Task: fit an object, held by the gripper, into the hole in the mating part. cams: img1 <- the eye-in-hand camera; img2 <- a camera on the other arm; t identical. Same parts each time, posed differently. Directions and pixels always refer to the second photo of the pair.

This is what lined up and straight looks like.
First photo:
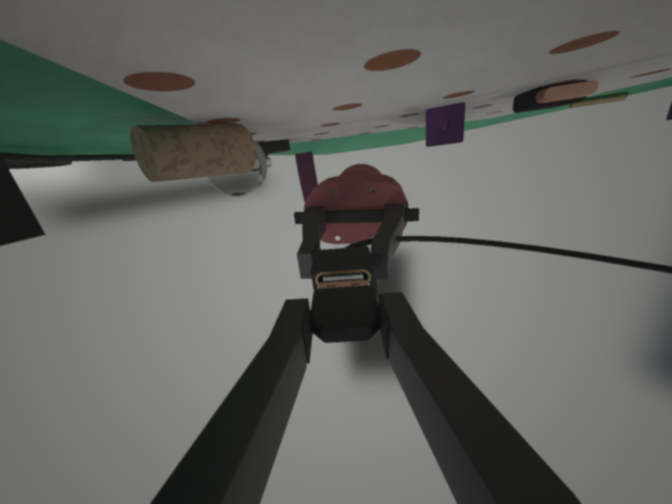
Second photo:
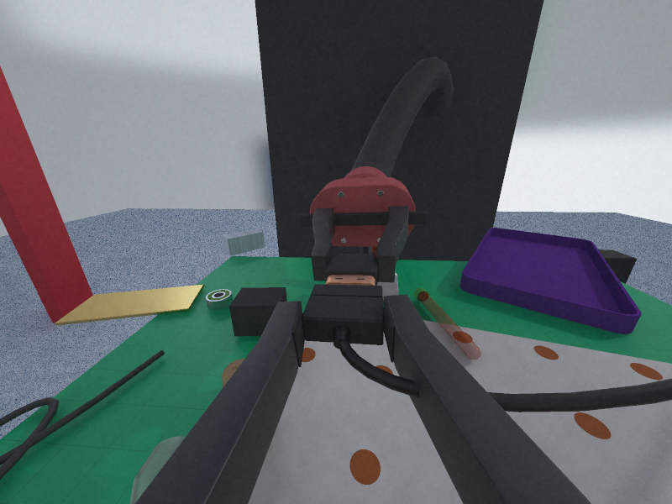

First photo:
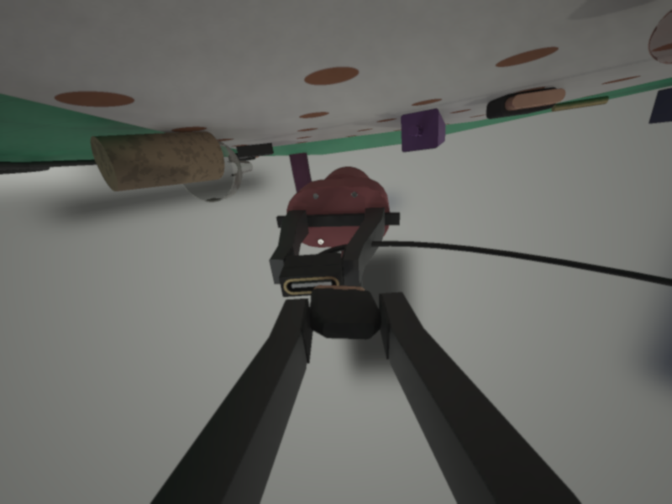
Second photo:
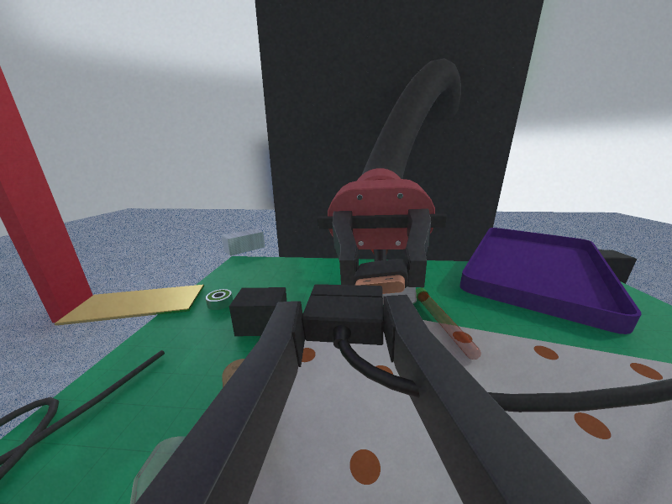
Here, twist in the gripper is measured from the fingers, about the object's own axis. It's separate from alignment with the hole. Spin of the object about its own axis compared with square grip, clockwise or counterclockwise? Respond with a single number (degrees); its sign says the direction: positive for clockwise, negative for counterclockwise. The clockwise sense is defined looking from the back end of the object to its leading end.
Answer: 10

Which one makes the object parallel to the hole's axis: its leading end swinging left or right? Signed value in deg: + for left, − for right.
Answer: -6

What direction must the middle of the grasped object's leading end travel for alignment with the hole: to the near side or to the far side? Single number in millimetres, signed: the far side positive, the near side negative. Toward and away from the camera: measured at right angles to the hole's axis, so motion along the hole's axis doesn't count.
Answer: 1

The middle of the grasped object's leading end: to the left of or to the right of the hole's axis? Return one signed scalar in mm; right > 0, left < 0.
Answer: 14

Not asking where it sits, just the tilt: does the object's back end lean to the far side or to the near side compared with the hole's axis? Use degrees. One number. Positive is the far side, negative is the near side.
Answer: 8

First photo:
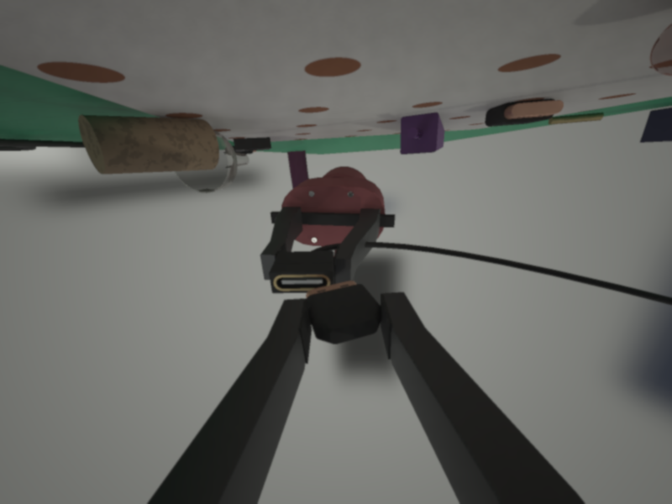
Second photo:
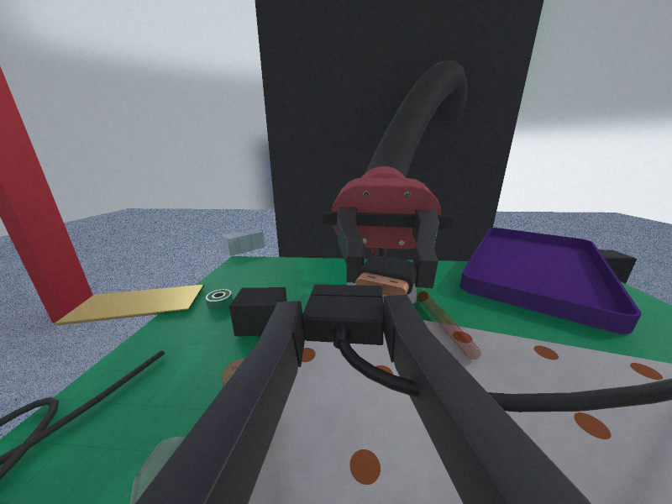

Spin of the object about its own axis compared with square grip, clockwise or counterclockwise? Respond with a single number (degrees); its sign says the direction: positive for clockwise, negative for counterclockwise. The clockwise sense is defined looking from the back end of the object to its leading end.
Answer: -1

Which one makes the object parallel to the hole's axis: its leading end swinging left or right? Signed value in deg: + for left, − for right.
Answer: -17

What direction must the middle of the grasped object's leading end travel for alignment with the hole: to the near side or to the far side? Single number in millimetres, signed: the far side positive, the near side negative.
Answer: 2

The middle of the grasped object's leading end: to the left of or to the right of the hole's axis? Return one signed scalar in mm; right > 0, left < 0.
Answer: 15

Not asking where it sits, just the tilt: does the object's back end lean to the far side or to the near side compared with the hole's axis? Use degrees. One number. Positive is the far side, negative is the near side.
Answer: 4

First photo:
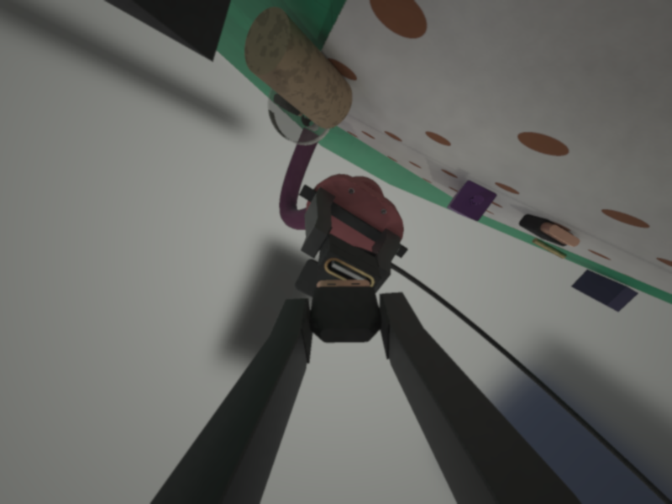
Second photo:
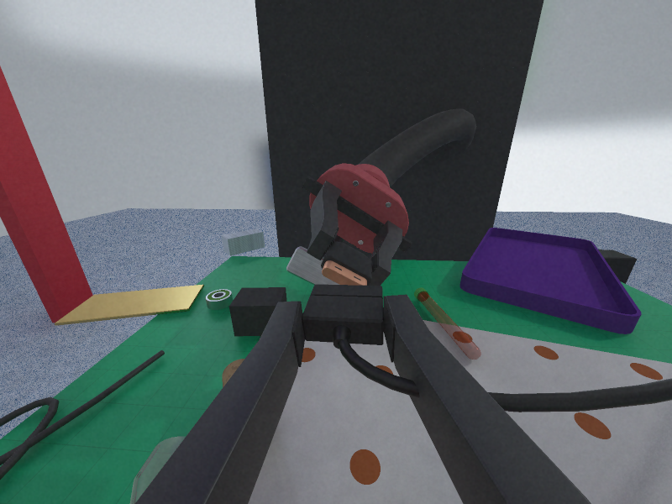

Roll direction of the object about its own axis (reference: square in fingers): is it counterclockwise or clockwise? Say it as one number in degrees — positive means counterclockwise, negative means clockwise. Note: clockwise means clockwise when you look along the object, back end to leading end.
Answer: -4

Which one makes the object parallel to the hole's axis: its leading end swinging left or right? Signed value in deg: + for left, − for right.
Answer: -1

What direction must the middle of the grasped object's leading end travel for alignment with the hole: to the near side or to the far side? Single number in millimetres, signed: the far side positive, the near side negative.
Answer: 1

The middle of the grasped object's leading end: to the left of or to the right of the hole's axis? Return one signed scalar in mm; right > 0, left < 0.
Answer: -3

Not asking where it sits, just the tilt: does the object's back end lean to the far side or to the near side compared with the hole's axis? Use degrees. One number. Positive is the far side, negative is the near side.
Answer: -2
